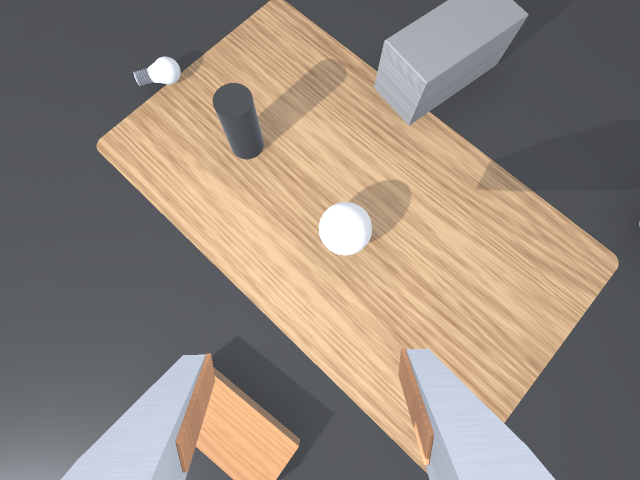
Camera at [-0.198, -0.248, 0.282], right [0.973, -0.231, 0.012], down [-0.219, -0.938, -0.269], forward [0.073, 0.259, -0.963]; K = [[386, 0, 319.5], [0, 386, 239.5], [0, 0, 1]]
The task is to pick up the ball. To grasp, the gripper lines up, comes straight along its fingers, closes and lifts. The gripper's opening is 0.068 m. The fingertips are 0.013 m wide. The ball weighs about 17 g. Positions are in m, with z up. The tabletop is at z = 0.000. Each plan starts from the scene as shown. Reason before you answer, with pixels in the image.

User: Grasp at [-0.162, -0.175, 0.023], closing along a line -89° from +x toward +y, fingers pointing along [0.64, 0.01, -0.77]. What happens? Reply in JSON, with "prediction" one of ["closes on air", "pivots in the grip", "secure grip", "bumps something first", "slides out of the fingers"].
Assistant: Open fingertips: [329, 187] and [354, 277]
Their height above the table: 0.023 m
Way in: clear.
The fingers overlap it by 0.014 m from their tips.
Width at the pads: 0.035 m
Once gripped, the pads press on it about 15° from head-on.
Weight: about 17 g
Center of mass: [345, 228]
The pads can hold that.
Answer: {"prediction": "secure grip"}

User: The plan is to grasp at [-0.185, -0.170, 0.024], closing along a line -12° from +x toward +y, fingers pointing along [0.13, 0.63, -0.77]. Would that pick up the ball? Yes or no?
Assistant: Open fingertips: [258, 231] and [355, 229]
Their height above the table: 0.024 m
Way in: a finger hits the ball at [358, 238].
Answer: No

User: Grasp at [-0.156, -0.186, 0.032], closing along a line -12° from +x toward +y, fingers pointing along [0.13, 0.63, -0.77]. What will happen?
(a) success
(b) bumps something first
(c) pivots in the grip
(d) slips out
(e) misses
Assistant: Open fingertips: [304, 240] and [404, 238]
Their height above the table: 0.032 m
Way in: clear.
The fingers overlap it by 0.002 m from their tips.
They meet a corner or a slope.
That's too steep for friction to hold.
Answer: d

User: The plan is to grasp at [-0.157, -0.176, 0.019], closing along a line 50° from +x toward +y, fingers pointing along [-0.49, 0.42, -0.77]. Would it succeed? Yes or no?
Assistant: Open fingertips: [326, 272] and [368, 191]
Their height above the table: 0.019 m
Way in: clear.
The fingers overlap it by 0.017 m from their tips.
Width at the pads: 0.037 m
Once gripped, the pads press on it about 10° from head-on.
Weight: about 17 g
Center of mass: [345, 228]
The pads can hold that.
Answer: Yes

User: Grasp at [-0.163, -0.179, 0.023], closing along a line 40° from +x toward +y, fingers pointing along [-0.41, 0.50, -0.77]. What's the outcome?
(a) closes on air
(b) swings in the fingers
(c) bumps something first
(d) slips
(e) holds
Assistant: Open fingertips: [312, 274] and [369, 199]
Their height above the table: 0.023 m
Way in: clear.
The fingers overlap it by 0.015 m from their tips.
Width at the pads: 0.035 m
Once gripped, the pads press on it about 15° from head-on.
Weight: about 17 g
Center of mass: [345, 228]
The pads can hold that.
Answer: e
